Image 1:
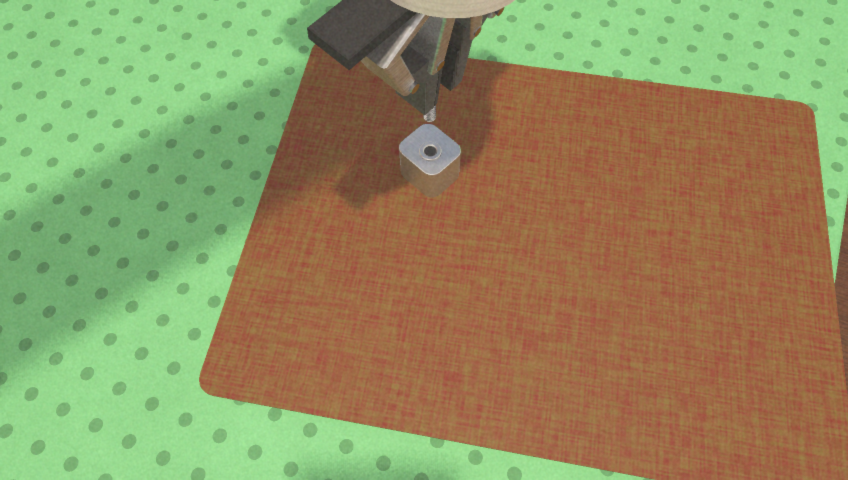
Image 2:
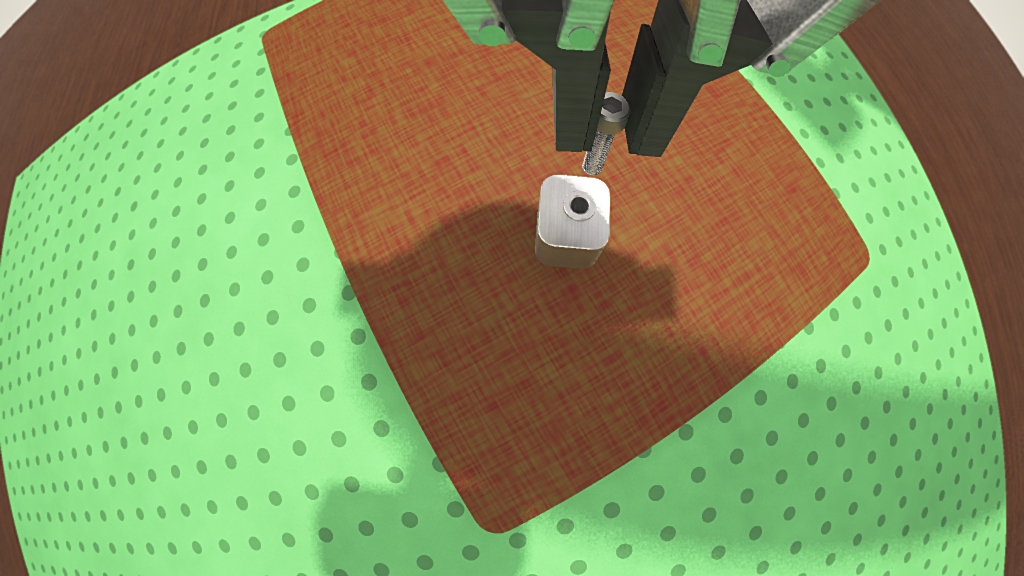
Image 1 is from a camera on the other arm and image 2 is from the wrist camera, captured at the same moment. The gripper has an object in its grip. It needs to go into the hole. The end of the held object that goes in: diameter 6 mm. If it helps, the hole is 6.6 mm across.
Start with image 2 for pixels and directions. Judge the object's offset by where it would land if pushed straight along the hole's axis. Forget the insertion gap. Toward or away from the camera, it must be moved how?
Away from the camera

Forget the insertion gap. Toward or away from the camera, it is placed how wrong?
Too much toward the camera
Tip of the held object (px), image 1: [429, 117]
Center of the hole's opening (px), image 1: [430, 150]
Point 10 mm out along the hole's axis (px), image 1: [430, 139]
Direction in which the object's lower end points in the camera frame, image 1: [0.01, 0.45, 0.89]
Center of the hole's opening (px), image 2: [579, 204]
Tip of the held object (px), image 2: [592, 167]
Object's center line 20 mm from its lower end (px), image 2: [604, 128]
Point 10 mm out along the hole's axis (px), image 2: [584, 191]
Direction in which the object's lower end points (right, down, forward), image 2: [0.00, 0.25, 0.97]
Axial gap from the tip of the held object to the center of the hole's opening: 27 mm
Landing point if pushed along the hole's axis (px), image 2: [579, 206]
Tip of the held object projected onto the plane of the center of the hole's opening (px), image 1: [429, 149]

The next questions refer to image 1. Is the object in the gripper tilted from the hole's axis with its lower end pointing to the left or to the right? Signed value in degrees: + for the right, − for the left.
0
